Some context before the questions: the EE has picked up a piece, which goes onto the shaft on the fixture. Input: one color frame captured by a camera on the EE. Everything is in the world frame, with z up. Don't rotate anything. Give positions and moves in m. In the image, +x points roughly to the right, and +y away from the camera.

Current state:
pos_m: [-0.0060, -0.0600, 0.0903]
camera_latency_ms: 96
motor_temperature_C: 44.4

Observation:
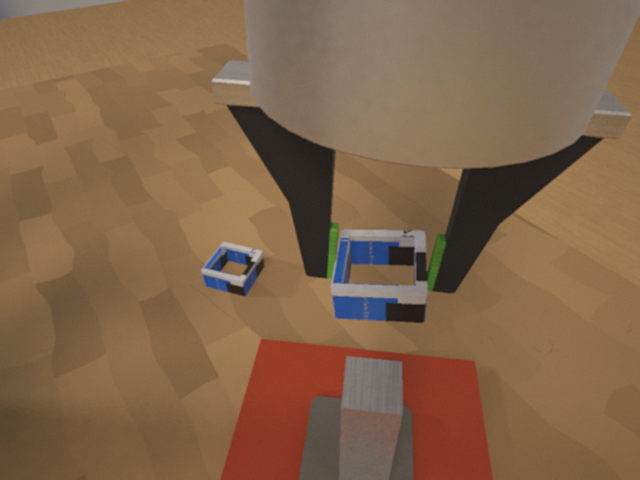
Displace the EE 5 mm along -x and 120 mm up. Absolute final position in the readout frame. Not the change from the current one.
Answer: [-0.0110, -0.0600, 0.2103]
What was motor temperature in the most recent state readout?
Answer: 44.4 C
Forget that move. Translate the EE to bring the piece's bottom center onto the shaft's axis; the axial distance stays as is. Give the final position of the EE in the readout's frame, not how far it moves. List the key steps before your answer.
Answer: Now at [-0.0060, -0.0600, 0.0903]
Move by [-0.0006, -0.0271, 0.0000]
x: -0.0060 - 0.0006 = -0.0066
y: -0.0600 - 0.0271 = -0.0871
z: 0.0903 + 0.0000 = 0.0903
Final answer: [-0.0066, -0.0871, 0.0903]
